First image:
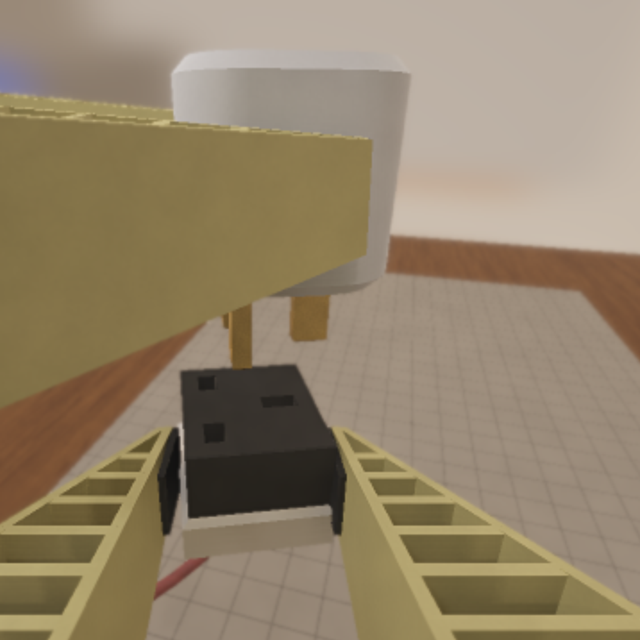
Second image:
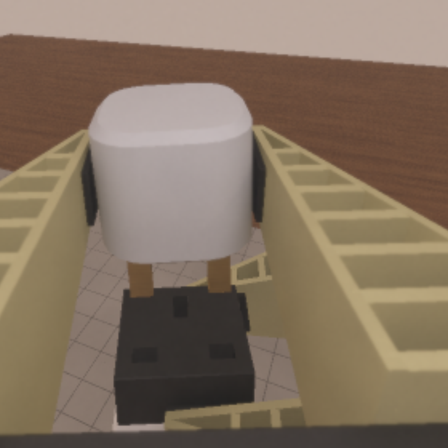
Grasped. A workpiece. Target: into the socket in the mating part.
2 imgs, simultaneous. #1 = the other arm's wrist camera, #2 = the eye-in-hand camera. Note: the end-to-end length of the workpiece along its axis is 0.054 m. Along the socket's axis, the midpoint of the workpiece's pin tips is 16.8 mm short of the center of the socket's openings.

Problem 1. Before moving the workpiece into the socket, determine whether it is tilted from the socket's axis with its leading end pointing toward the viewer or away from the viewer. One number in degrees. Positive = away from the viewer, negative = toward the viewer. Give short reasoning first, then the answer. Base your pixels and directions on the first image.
If it were straight, the workpiece would be seen about 65° from end-on
It's seen about 66° from end-on
Its rear end leans 66 - 65 = 1° away from the viewer, so its leading end points toward the viewer
So: -1
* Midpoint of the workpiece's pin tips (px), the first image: (275, 340)
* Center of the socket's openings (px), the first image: (249, 403)
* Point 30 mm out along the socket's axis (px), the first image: (252, 286)
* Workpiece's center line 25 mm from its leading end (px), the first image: (278, 228)
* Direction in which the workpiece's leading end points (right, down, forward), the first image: [0.00, 0.88, 0.48]
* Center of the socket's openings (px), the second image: (181, 325)
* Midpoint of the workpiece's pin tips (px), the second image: (180, 267)
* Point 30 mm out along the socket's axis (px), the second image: (180, 243)
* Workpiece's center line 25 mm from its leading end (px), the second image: (175, 196)
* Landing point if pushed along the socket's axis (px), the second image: (180, 310)
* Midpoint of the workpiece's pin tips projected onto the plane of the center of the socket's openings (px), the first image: (272, 401)

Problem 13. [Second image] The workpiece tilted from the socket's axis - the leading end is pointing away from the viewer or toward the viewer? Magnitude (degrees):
Away, 1°
